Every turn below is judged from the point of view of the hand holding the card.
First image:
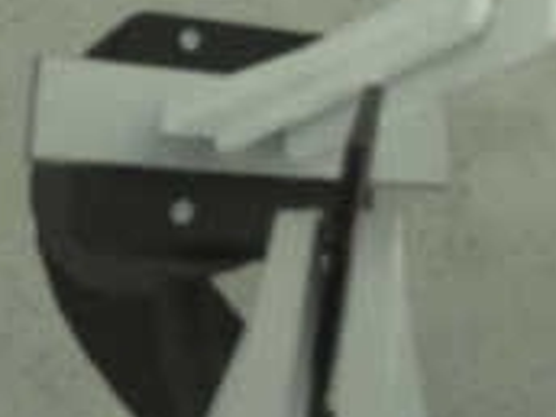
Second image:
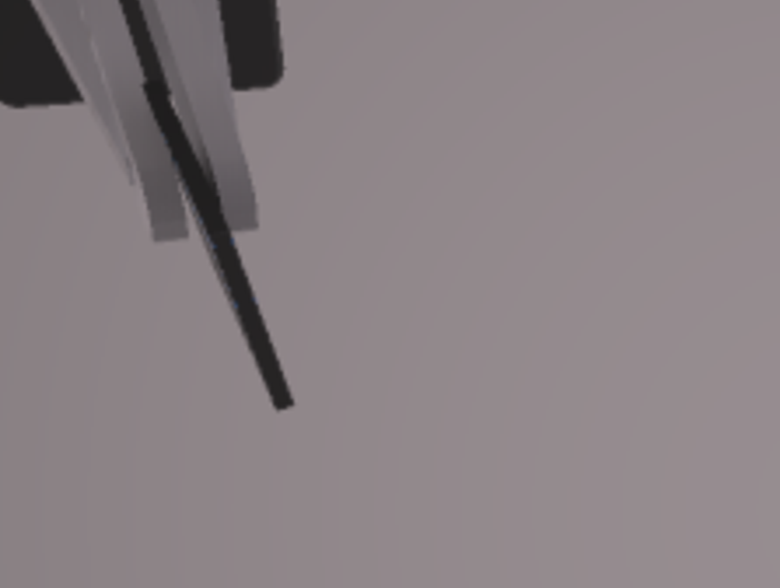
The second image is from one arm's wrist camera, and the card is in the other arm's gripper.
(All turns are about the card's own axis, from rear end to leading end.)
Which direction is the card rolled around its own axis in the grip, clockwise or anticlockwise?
Clockwise
